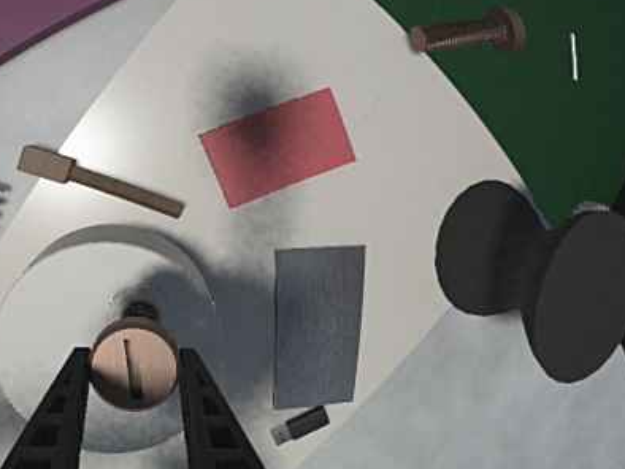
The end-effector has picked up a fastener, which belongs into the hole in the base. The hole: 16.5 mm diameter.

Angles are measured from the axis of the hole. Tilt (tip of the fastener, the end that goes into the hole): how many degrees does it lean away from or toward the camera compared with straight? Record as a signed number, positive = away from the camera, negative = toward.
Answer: 9.7°
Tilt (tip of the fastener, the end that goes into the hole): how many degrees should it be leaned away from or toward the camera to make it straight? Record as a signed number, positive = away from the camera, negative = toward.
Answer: -9.7°
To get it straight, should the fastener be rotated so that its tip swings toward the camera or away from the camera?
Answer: Toward the camera
